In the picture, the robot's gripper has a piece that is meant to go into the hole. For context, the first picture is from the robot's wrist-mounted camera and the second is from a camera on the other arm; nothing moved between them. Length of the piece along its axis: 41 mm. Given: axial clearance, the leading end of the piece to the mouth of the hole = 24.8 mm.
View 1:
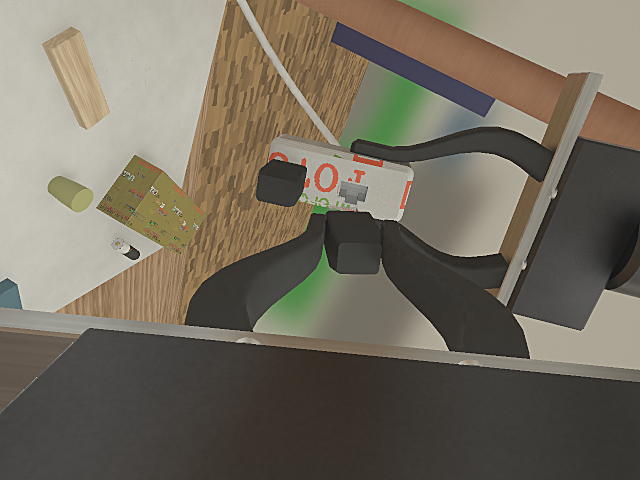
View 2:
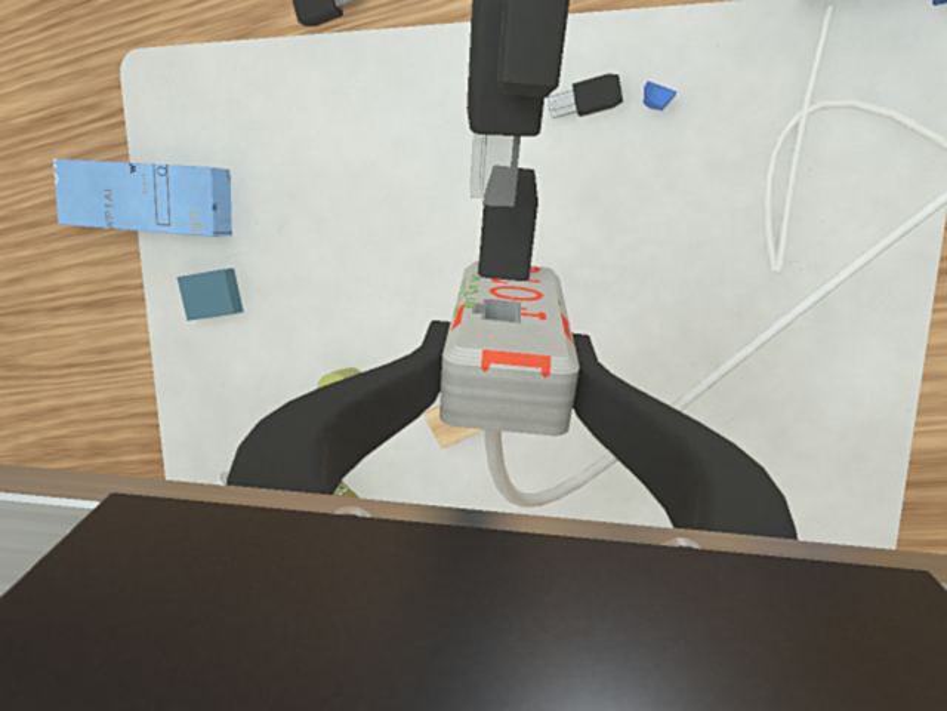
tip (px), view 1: (341, 214)
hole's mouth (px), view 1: (353, 191)
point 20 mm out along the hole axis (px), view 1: (350, 203)
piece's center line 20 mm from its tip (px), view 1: (348, 233)
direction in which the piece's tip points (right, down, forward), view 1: [-0.11, -0.40, 0.91]
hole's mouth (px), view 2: (501, 310)
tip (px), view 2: (495, 195)
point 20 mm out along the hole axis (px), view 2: (510, 222)
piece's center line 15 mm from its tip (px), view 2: (501, 123)
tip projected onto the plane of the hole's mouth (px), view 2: (486, 304)
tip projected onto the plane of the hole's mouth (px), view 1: (345, 197)
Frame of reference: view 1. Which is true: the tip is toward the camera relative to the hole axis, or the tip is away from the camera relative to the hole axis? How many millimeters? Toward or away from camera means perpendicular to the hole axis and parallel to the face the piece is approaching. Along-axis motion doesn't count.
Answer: 3.6 mm away
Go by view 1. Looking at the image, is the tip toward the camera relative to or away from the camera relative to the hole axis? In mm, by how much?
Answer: 3.6 mm away
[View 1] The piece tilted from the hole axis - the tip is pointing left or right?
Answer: left
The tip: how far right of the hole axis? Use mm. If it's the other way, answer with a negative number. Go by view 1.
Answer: -2.9
